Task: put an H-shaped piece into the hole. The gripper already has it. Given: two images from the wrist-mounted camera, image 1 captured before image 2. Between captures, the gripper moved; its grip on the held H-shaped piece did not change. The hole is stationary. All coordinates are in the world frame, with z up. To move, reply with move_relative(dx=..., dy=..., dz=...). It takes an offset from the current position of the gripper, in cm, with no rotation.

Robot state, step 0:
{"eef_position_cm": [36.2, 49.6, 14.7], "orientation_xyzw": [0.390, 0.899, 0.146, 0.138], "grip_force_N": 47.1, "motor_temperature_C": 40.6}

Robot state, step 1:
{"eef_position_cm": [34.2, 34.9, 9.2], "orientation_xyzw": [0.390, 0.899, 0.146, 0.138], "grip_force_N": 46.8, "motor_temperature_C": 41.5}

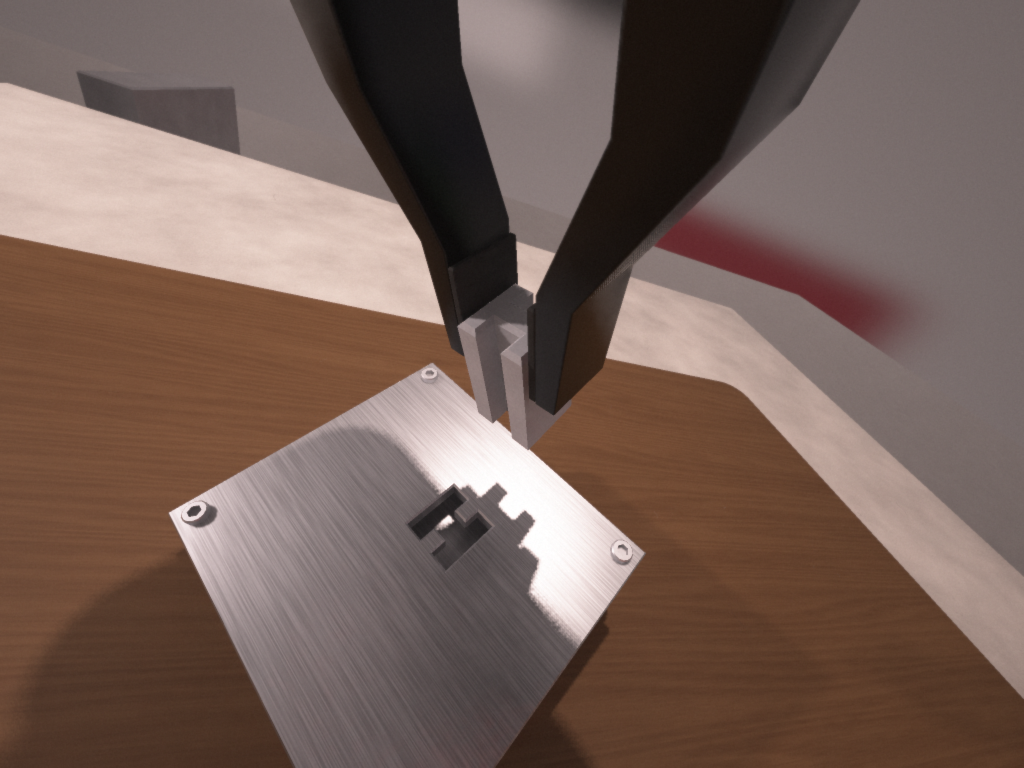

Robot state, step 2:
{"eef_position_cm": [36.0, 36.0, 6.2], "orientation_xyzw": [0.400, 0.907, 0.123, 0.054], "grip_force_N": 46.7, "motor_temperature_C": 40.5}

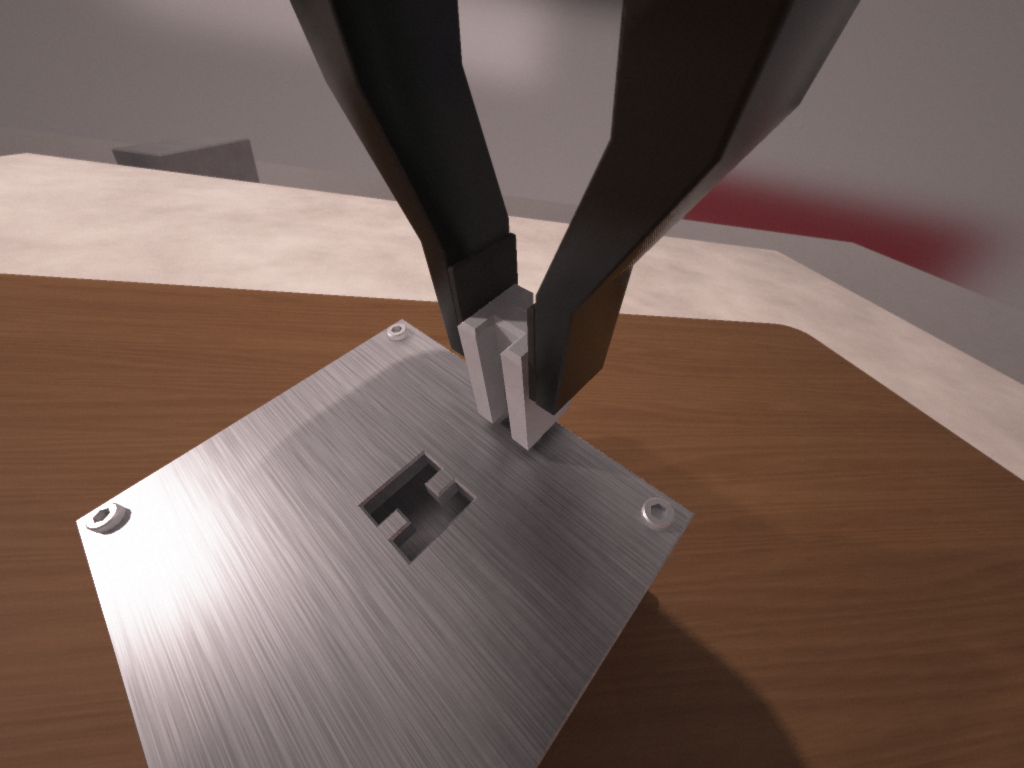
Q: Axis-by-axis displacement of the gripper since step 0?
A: [-0.2, -13.6, -8.5]
